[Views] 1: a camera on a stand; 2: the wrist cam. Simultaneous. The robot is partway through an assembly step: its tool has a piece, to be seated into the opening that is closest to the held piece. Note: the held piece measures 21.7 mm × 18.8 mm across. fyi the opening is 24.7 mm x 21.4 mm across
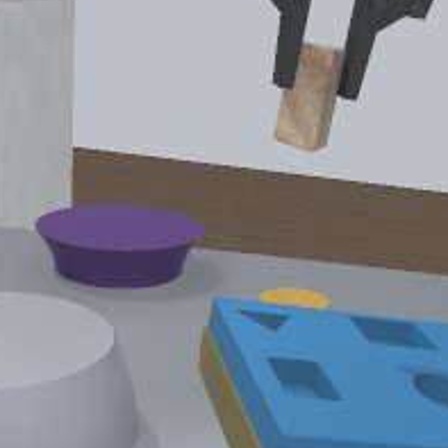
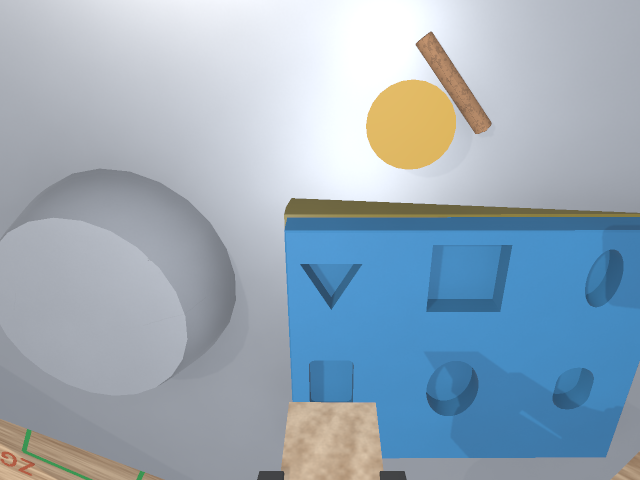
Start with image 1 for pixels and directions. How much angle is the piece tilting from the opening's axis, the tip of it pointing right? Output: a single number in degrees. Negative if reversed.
0.4
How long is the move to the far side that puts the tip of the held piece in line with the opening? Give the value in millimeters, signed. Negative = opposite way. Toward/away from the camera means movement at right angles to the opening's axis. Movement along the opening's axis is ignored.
0.2
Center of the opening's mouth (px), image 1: (266, 318)
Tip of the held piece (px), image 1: (303, 146)
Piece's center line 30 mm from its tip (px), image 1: (319, 68)
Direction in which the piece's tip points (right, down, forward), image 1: [-0.19, 0.95, 0.26]
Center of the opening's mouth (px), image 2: (331, 279)
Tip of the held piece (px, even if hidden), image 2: (332, 418)
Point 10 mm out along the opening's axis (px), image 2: (331, 292)
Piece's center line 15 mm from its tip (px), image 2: (332, 469)
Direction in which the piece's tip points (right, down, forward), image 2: [0.00, -0.41, 0.91]
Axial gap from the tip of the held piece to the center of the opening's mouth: 71.0 mm
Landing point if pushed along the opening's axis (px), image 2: (331, 280)
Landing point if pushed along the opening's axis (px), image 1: (266, 318)
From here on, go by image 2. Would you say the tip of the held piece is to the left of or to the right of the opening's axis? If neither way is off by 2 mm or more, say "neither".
neither
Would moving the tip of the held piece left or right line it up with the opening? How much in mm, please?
Left, 0.1 mm
